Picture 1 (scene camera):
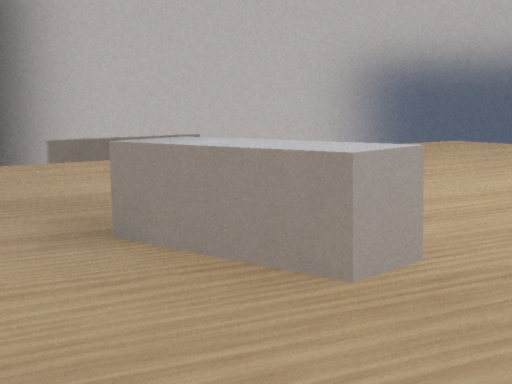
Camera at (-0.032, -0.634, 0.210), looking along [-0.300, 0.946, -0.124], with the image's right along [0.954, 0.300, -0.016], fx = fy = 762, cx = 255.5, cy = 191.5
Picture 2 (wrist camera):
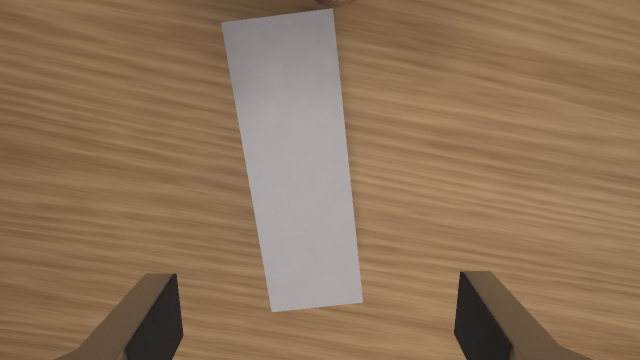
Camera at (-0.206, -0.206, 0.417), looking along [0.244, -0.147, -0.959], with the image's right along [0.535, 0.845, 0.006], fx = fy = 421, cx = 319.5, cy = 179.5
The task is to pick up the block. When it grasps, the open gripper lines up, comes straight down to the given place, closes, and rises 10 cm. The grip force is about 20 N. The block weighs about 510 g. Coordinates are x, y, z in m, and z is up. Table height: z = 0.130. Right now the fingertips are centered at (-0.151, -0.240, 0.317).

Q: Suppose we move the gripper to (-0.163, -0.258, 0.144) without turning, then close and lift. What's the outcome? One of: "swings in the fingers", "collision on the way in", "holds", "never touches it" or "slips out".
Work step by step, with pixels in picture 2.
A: Open fingertips: (229, 156) and (342, 155)
Their height above the table: 0.014 m
Way in: a finger hits the block at (346, 156).
Answer: collision on the way in

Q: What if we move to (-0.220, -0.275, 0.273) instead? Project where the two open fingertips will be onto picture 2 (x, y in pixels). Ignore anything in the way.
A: (19, 132) and (236, 131)

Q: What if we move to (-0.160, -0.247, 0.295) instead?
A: (167, 255) and (403, 253)

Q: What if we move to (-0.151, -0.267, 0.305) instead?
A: (122, 324) and (366, 323)

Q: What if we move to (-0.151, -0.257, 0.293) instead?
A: (163, 287) and (388, 285)

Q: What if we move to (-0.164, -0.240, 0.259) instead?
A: (205, 198) and (395, 197)

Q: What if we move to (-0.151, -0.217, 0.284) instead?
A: (266, 215) and (487, 214)
